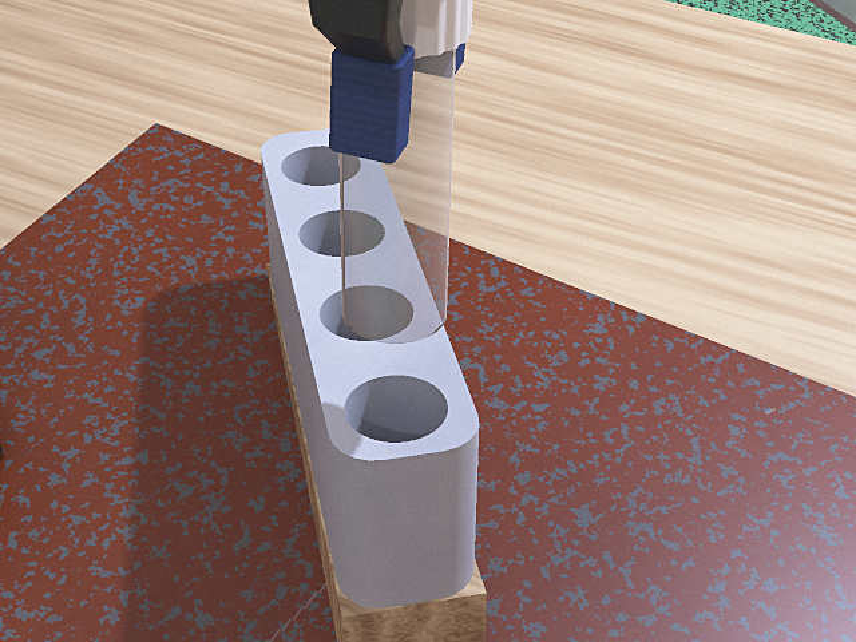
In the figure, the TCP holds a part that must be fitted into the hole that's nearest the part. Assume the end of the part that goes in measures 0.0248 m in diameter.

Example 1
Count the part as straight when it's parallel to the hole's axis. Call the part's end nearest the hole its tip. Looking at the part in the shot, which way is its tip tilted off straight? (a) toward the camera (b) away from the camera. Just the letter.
a
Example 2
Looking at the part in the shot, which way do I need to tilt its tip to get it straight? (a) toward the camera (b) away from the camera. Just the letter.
b
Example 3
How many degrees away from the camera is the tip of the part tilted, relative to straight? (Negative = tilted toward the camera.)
-3°
